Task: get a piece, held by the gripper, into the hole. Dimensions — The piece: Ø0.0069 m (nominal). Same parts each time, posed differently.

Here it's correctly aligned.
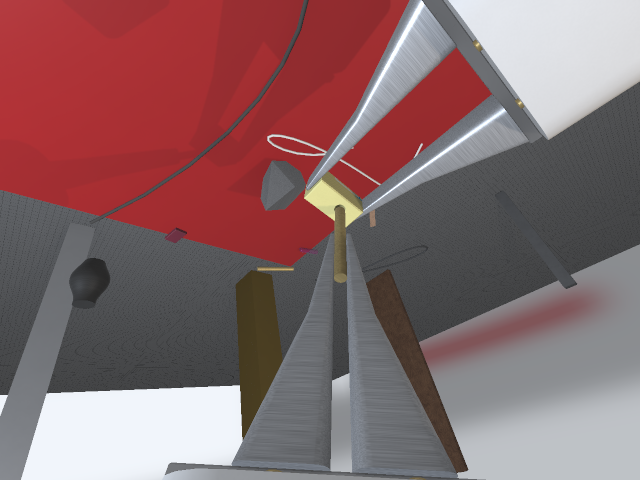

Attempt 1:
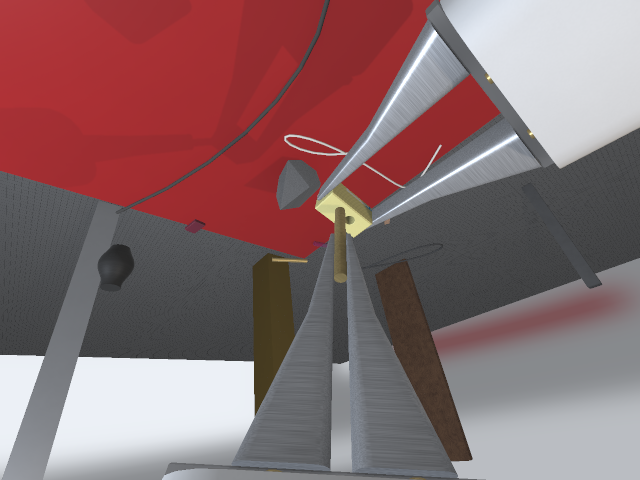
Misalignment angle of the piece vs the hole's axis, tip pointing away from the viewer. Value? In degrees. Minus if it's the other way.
3
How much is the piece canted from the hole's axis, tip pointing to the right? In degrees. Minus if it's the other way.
-4
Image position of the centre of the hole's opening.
(349, 220)
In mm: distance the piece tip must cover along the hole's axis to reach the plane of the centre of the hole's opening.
2.1 mm

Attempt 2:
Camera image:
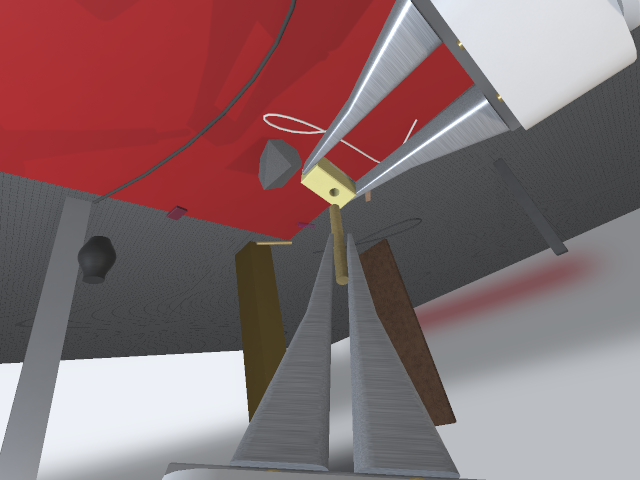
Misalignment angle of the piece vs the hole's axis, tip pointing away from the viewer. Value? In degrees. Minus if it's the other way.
2
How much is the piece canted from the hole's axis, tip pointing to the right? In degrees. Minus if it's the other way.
-4
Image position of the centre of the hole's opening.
(334, 192)
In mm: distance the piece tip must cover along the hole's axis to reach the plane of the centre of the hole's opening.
20.7 mm

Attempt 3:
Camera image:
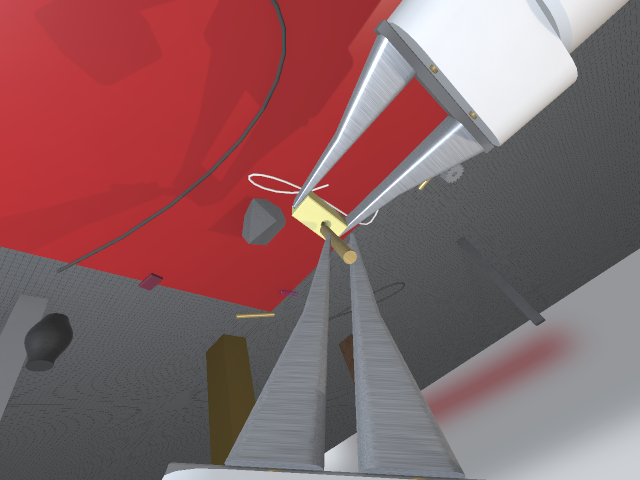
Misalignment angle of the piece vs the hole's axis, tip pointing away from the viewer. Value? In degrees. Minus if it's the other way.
11
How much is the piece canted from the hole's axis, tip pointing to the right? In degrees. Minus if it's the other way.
-9
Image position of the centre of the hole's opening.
(326, 224)
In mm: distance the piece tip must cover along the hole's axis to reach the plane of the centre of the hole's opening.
8.1 mm

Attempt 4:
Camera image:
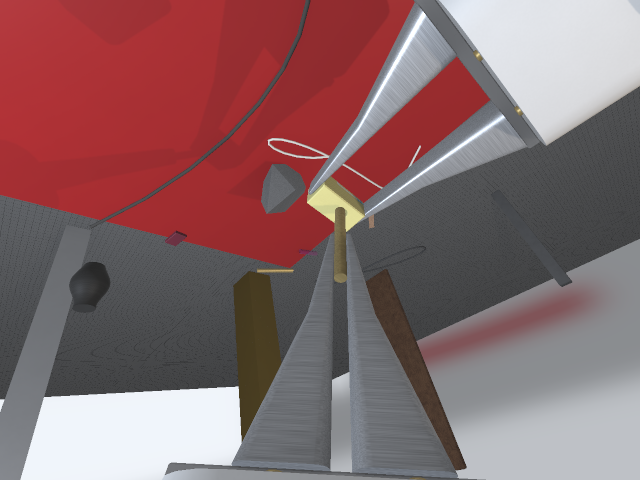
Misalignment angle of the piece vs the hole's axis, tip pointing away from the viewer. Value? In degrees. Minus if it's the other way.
0
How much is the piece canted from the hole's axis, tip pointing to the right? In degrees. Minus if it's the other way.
1
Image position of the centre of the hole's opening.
(342, 213)
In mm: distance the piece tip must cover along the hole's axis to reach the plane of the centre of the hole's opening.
2.8 mm

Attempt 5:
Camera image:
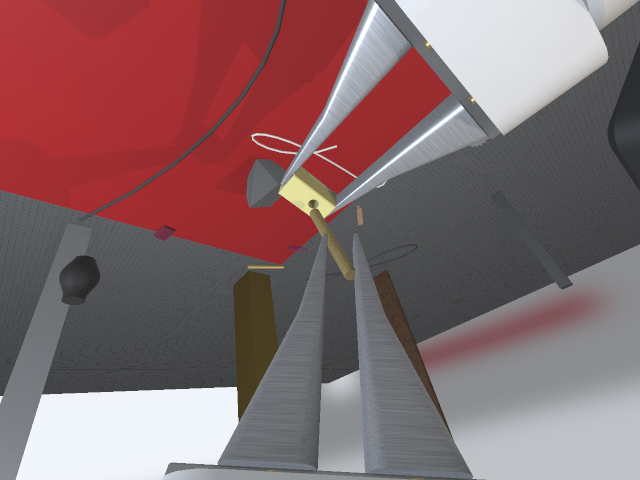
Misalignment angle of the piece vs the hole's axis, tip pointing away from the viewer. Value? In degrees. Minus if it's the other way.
3
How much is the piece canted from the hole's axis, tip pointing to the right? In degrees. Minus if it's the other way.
-21
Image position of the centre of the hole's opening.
(313, 204)
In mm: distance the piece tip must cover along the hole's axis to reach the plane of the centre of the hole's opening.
10.9 mm

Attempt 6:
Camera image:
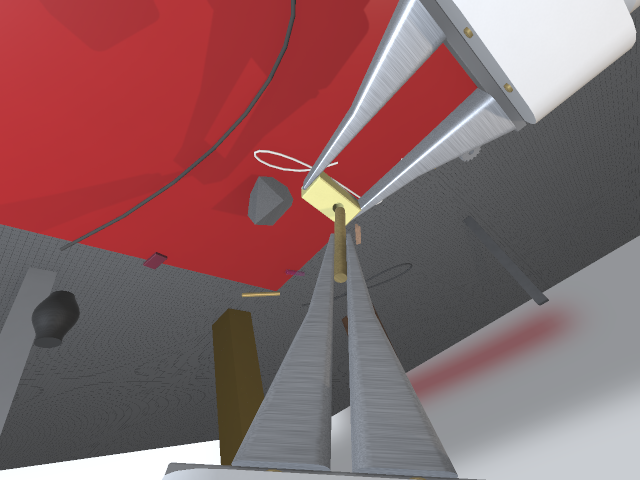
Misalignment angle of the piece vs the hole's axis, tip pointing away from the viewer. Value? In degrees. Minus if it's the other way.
-5
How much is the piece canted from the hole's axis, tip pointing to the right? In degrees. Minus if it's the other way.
7
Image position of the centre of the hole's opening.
(338, 207)
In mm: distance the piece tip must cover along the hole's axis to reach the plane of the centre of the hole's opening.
0.7 mm

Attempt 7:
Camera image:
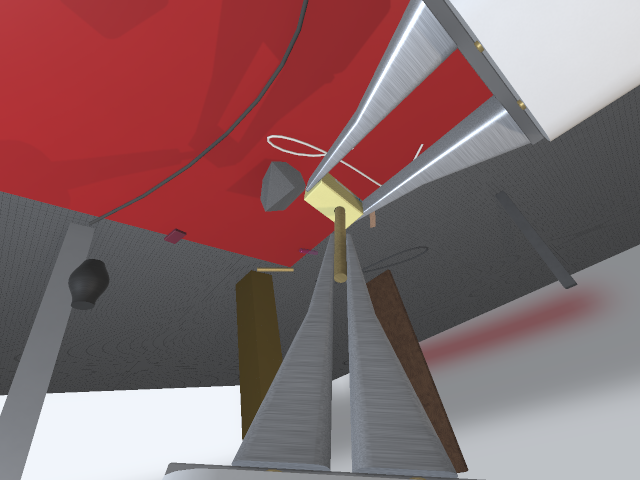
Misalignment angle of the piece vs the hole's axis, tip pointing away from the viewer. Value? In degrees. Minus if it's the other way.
0
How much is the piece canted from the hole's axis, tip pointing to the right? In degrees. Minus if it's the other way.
0
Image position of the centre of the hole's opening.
(340, 211)
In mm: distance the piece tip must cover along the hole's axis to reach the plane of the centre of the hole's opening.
0.1 mm
